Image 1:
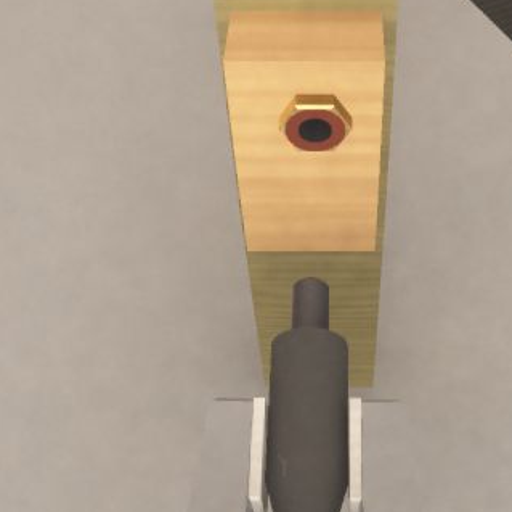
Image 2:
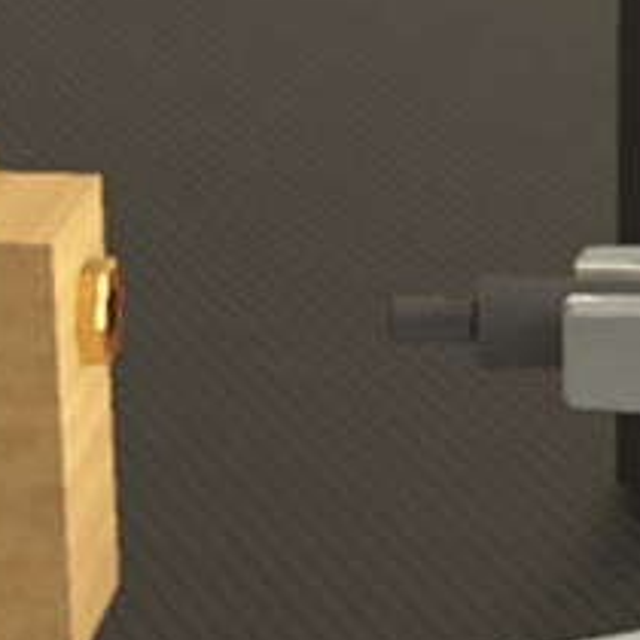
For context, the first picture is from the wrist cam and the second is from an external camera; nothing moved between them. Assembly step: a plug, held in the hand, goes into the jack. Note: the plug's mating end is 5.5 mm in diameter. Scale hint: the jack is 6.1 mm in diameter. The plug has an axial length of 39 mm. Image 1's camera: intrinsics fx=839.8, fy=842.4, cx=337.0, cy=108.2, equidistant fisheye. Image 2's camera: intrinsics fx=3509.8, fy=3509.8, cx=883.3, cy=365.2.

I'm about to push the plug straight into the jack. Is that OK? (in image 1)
Yes. It's lined up and straight, so slide it straight in.
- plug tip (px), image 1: (311, 284)
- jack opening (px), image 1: (315, 130)
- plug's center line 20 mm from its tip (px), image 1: (308, 402)
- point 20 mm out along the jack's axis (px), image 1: (313, 218)
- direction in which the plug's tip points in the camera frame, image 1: [0.00, -0.69, 0.72]
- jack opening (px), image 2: (112, 312)
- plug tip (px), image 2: (388, 319)
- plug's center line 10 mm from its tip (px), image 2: (472, 321)
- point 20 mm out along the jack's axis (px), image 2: (281, 316)
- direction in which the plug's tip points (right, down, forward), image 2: [-1.00, -0.02, -0.02]
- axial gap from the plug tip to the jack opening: 32.7 mm
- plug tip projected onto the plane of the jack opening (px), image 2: (112, 312)
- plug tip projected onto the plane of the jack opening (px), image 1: (314, 130)
